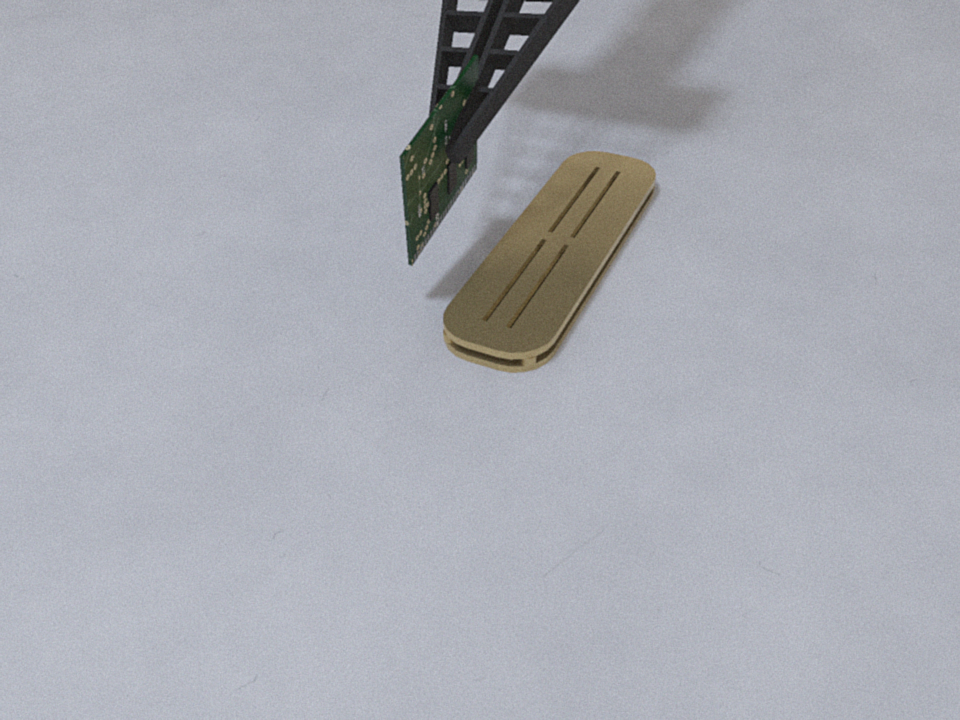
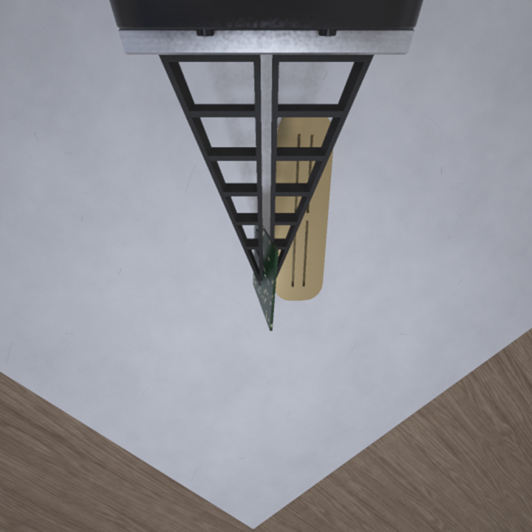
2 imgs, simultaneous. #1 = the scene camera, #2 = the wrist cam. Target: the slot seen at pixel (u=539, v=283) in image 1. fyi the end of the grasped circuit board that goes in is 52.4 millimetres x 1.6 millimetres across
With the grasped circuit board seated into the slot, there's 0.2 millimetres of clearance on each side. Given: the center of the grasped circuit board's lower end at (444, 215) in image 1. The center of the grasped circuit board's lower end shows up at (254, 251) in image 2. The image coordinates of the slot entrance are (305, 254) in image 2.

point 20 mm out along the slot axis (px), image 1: (540, 236)
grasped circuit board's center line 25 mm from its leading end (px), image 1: (442, 164)
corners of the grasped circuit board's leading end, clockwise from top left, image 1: (472, 168), (476, 170), (413, 265), (409, 263)
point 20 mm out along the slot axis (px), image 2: (312, 261)
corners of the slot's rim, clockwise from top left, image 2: (305, 220), (308, 220), (304, 286), (302, 286)
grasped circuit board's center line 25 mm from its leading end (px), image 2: (262, 269)
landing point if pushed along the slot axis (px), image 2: (253, 247)
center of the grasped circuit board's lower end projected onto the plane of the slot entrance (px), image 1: (446, 248)
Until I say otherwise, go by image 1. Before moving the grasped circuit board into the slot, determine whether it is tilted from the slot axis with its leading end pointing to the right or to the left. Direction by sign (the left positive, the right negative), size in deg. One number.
2
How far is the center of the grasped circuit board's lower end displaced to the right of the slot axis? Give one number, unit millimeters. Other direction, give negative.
-33.5
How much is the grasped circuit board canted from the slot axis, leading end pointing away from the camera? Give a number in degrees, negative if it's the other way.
15
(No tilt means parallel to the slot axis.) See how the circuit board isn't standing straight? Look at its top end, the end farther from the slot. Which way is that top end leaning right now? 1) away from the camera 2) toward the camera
2
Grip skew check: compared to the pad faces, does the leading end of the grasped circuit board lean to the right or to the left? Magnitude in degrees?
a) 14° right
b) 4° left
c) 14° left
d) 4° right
c
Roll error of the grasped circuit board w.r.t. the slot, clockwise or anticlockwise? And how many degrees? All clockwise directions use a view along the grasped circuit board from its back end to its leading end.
0°
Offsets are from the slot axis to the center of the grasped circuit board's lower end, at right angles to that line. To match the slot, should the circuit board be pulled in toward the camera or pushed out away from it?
Pulled in
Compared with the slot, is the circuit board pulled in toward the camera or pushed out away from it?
Pushed out
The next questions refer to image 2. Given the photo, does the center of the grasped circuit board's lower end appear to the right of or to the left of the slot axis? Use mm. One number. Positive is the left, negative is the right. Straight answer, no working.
40.2
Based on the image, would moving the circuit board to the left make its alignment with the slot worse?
Yes
